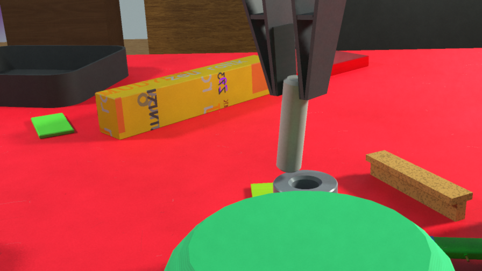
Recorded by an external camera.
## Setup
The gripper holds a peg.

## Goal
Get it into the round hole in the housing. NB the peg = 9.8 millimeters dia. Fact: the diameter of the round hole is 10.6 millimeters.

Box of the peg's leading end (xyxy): [279, 163, 297, 172]
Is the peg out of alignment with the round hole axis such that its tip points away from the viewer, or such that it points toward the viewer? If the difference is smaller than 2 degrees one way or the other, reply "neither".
Away
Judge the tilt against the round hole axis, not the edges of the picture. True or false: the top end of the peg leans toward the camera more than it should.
True
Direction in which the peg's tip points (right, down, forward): [-0.05, 0.90, 0.43]
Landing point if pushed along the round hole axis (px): x=288, y=175
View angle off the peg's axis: 62 degrees
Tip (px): x=288, y=168
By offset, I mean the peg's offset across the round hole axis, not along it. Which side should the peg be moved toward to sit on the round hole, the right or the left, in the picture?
right
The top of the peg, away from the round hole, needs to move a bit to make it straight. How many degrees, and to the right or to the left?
6° to the left
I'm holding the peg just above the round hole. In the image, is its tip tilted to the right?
No
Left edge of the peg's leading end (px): x=279, y=167
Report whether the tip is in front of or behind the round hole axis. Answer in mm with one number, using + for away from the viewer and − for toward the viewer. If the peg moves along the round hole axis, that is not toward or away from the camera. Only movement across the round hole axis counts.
7
